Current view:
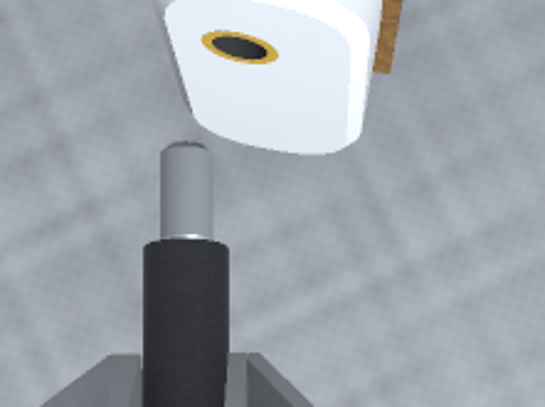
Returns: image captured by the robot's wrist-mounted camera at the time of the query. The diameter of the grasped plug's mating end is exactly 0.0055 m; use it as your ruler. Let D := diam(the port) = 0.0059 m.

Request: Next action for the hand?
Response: Tilt the grasped plug's back end 10.5° to the left and 2.8° away from the viewer, pivoting on its tip. Shift the grasped plug 3.4 mm to the right and 3.9 mm toward the viewer. Then slide it straight in.
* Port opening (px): (239, 47)
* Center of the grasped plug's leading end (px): (186, 147)
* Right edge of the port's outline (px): (267, 54)
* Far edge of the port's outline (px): (237, 57)
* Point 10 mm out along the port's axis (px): (222, 139)
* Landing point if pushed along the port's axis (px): (205, 53)
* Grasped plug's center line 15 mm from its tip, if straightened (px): (159, 285)
